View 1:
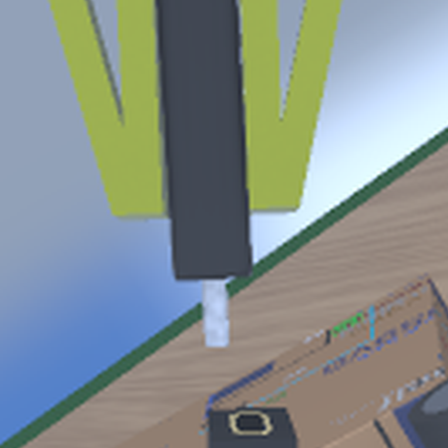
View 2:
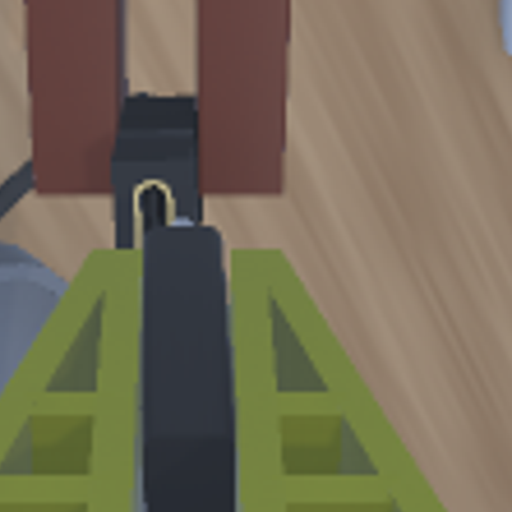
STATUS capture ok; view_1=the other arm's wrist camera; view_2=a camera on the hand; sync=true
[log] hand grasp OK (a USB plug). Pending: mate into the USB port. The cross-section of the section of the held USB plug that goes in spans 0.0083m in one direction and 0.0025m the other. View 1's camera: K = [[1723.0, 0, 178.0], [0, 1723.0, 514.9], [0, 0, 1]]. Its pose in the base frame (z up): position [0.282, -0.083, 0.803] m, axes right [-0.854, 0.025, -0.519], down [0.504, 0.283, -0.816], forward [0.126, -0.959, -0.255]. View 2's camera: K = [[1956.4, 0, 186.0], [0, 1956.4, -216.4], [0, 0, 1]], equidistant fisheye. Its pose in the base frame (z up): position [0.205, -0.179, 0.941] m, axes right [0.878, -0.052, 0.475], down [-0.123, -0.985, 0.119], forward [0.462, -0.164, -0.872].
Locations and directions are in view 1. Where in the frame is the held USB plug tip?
[217, 344]
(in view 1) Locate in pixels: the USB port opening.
[250, 423]
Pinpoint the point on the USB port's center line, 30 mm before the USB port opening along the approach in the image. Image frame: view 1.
[249, 134]
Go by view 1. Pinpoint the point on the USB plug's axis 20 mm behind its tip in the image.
[205, 149]
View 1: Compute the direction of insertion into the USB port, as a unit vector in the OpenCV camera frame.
[0.01, 0.96, 0.28]
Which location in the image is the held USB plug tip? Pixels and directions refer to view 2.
[182, 251]
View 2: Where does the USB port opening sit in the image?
[154, 222]
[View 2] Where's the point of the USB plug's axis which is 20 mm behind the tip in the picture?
[185, 352]
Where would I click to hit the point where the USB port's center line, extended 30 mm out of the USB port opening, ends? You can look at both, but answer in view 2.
[137, 340]
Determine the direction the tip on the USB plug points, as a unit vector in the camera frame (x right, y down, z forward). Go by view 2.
[-0.02, -0.28, 0.96]
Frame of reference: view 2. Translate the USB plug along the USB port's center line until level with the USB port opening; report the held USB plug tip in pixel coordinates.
[185, 220]
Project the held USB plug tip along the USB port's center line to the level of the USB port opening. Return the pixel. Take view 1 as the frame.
[218, 424]
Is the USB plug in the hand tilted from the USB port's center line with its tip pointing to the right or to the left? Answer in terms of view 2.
Left
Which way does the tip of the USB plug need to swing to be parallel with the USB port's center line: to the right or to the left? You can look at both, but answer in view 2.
Right
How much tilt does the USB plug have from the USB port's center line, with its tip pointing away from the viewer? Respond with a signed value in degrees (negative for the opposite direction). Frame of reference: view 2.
-6
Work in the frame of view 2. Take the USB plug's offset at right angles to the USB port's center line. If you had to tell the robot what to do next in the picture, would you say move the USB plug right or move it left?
I'd say move it left.
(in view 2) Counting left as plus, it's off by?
-3 mm
